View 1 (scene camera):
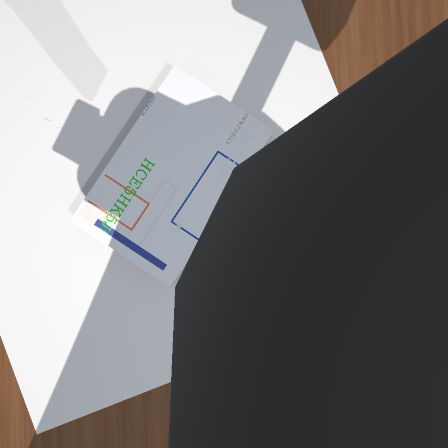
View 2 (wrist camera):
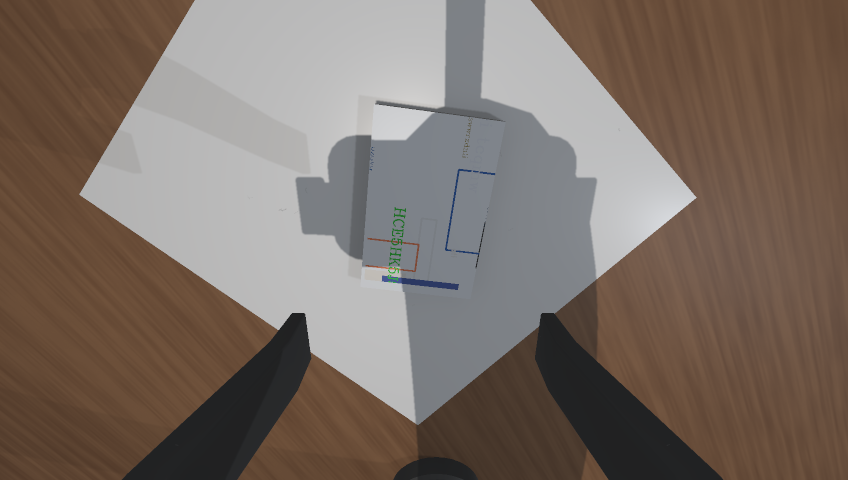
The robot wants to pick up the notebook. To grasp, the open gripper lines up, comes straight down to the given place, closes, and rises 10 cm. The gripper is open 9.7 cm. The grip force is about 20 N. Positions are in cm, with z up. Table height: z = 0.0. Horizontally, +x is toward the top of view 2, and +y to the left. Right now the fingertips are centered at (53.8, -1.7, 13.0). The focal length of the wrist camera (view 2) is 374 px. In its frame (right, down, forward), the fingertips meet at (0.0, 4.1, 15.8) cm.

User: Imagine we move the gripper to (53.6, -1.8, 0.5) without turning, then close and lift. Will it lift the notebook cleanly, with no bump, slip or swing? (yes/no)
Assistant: yes

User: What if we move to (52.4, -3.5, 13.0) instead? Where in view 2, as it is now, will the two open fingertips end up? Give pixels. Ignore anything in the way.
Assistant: (354, 363) and (576, 363)

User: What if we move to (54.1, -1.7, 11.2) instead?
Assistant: (318, 308) and (527, 308)

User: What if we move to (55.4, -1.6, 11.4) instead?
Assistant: (312, 285) and (529, 285)

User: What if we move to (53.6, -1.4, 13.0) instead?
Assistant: (302, 340) and (530, 340)

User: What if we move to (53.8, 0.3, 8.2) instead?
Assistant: (298, 282) and (477, 283)

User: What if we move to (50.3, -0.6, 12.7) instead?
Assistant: (296, 396) and (504, 396)

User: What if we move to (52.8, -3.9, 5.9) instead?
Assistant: (379, 280) and (538, 280)
